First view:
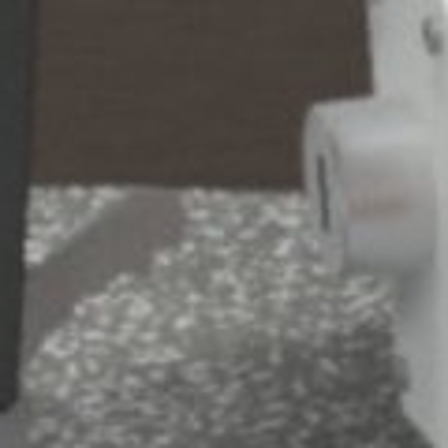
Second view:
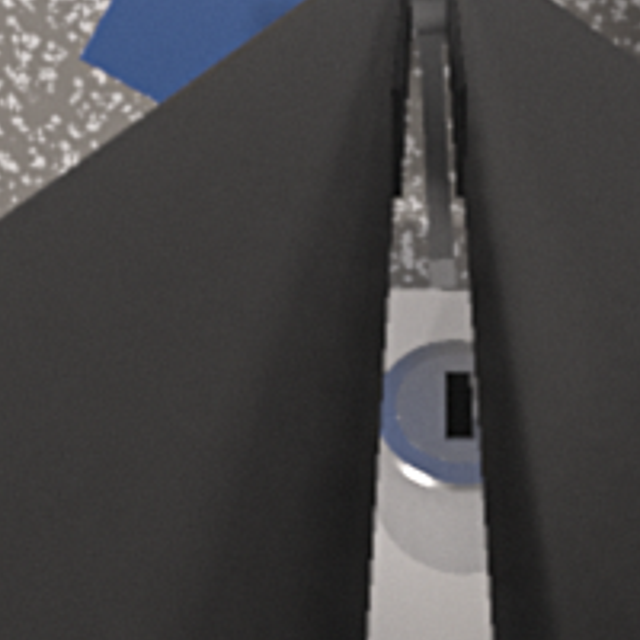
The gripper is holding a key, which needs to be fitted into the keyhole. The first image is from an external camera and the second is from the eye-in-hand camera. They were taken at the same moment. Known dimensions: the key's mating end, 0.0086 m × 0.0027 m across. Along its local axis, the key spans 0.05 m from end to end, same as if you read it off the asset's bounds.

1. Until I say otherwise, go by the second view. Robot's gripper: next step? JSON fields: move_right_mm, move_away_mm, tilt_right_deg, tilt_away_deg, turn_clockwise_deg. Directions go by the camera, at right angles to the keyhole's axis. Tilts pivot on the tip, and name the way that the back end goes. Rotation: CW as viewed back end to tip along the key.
{"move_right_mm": 1.8, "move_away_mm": 2.0, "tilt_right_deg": 4, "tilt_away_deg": -30, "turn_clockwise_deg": 1}
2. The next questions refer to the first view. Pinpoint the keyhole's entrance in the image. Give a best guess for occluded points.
x=323, y=193
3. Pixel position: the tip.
x=179, y=201
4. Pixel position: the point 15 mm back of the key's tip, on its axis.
x=75, y=283
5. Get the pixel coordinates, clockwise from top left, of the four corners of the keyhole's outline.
x=317, y=151, x=323, y=157, x=330, y=236, x=323, y=229
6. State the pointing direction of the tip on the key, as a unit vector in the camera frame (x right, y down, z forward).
[0.79, -0.62, -0.02]
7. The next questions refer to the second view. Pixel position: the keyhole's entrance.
x=459, y=404
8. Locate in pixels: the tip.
x=443, y=285
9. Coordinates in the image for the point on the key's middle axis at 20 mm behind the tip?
x=433, y=94
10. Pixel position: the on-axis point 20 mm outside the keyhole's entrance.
x=460, y=248
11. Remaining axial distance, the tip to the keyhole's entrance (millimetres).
16.9 mm
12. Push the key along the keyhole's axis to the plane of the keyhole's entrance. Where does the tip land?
x=442, y=418
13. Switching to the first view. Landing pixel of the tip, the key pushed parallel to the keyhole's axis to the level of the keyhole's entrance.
x=326, y=181
